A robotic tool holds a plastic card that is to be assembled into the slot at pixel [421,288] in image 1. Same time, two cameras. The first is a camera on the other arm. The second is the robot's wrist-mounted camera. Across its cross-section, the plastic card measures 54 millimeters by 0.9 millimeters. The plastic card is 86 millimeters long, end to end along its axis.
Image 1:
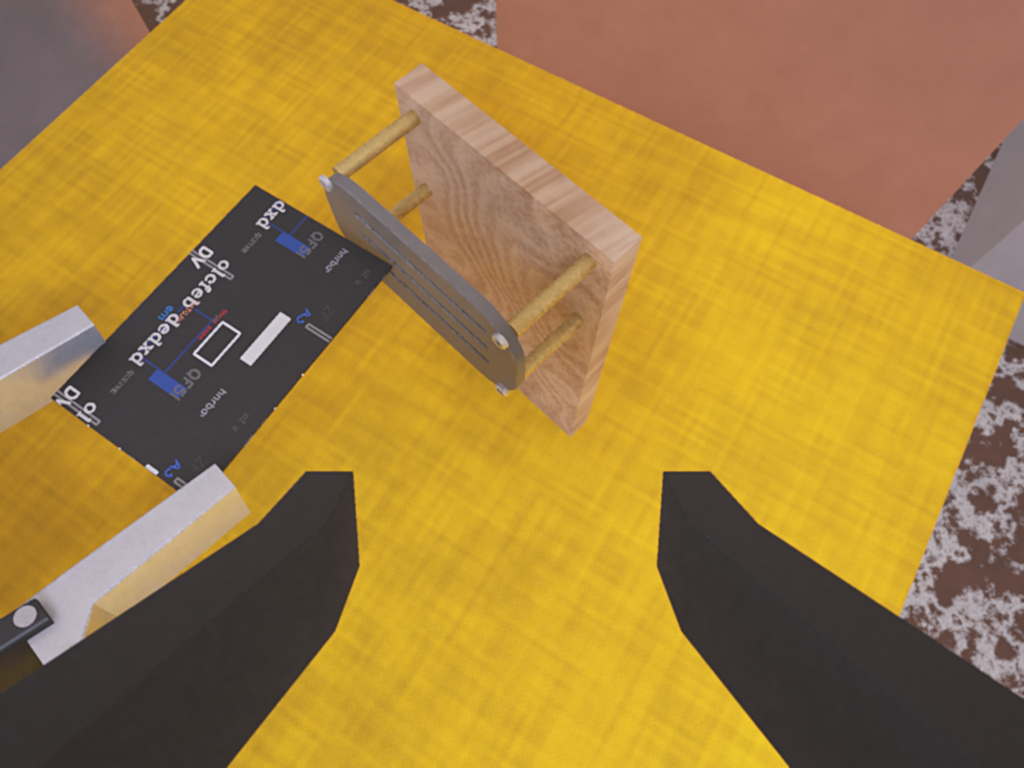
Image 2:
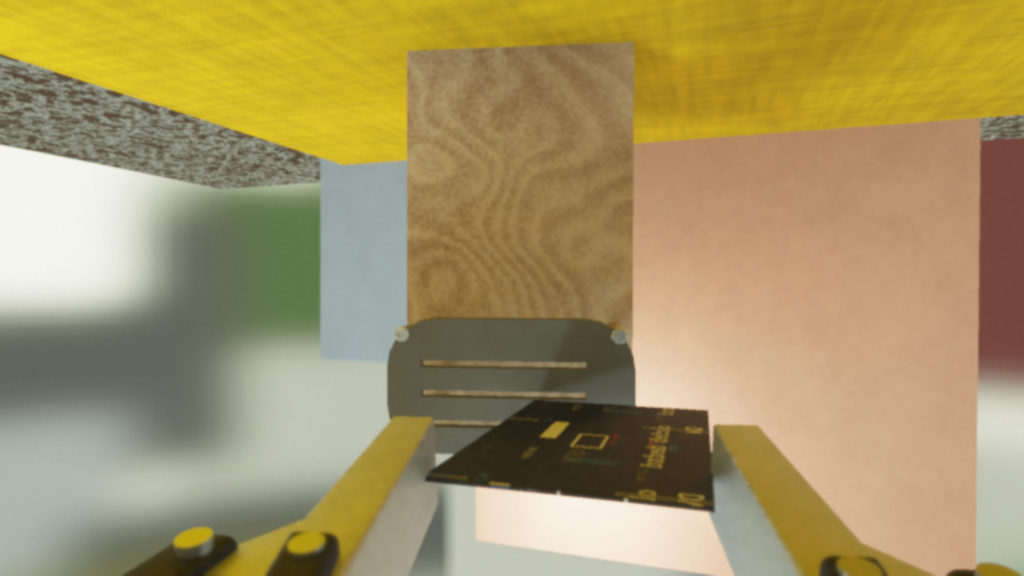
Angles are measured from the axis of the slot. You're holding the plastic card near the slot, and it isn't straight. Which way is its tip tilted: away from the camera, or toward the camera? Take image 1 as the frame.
away
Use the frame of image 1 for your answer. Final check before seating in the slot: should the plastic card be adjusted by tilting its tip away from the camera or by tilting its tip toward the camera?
It should be adjusted by tilting its tip 6° toward the camera.
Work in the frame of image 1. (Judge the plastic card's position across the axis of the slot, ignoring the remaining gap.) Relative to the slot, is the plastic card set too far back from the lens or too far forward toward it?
Too far back from the lens, 18.2 mm.
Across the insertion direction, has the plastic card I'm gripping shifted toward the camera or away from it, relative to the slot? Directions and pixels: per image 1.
It has shifted away from the camera.
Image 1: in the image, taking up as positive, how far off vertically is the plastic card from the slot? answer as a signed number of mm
+32.8 mm
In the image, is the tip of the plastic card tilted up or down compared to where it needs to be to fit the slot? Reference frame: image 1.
up
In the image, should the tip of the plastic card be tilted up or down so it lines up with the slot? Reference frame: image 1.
down
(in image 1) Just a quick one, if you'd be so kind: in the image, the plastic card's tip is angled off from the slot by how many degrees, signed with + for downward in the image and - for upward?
-10°
